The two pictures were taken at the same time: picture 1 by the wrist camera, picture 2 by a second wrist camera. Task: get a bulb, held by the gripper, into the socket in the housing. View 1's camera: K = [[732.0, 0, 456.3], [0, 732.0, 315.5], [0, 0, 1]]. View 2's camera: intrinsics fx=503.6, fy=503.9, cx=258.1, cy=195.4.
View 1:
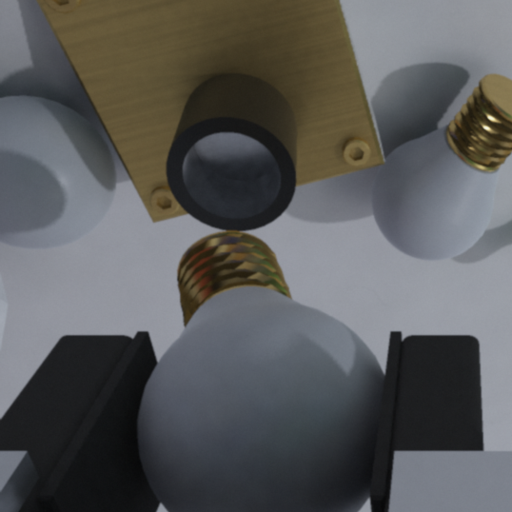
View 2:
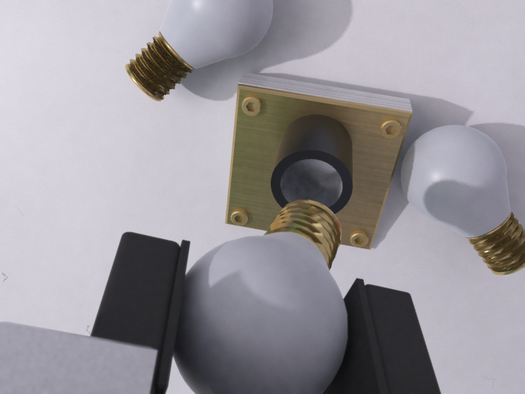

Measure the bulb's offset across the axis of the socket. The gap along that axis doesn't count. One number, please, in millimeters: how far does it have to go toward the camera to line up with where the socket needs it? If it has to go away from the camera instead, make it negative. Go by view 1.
+4.1 mm
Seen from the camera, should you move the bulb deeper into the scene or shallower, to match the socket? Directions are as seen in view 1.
Shallower
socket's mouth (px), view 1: [232, 177]
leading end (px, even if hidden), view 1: [228, 271]
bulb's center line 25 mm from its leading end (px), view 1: [255, 366]
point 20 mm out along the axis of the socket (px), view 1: [223, 228]
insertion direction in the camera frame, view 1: [-0.17, -0.59, 0.79]
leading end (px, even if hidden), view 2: [309, 228]
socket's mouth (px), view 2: [311, 186]
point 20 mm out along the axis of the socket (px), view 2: [306, 226]
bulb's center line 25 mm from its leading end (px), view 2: [278, 287]
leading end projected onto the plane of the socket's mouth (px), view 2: [315, 173]
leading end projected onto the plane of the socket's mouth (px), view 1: [238, 197]
